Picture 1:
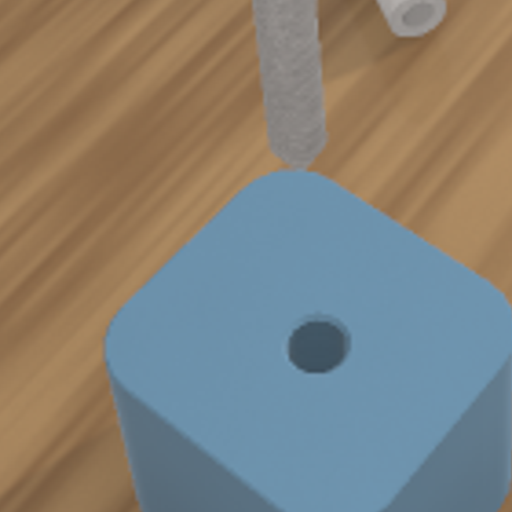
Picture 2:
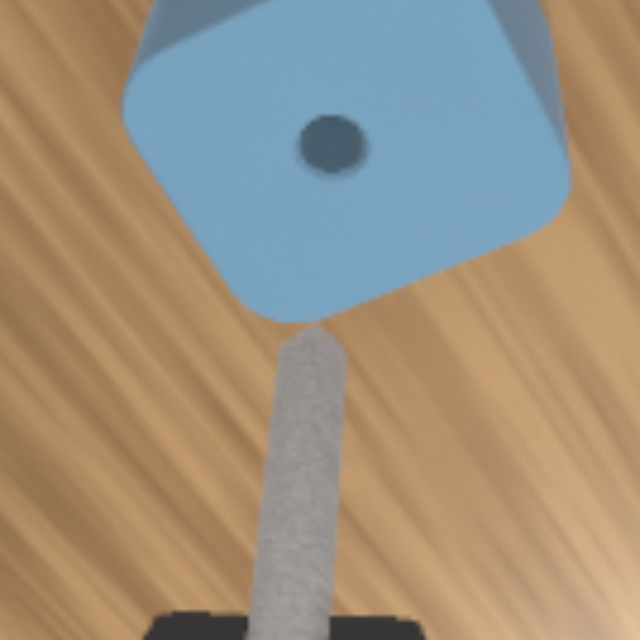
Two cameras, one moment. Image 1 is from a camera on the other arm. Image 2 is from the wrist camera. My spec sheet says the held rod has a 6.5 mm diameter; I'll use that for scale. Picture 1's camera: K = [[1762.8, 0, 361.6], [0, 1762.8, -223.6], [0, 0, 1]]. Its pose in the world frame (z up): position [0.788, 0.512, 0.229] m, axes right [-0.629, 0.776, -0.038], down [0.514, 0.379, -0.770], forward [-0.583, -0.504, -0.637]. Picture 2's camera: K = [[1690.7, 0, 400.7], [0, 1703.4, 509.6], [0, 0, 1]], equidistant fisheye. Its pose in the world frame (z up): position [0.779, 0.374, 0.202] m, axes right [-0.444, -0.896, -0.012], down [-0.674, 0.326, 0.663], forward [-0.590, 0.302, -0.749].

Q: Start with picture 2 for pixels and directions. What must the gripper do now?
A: It's lined up and straight, so slide it straight in.
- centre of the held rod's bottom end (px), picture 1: (299, 161)
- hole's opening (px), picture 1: (316, 344)
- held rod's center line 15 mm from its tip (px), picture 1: (291, 72)
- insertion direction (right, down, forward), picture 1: [0.04, 0.77, 0.64]
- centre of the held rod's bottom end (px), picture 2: (314, 335)
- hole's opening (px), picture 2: (331, 147)
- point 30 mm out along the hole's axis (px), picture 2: (317, 298)
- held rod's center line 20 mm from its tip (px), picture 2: (302, 472)
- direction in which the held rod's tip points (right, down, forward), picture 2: [0.01, -0.66, 0.75]
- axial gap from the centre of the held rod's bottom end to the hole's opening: 36.0 mm
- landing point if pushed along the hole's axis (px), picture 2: (331, 148)
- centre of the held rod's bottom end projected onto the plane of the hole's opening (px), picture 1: (317, 343)
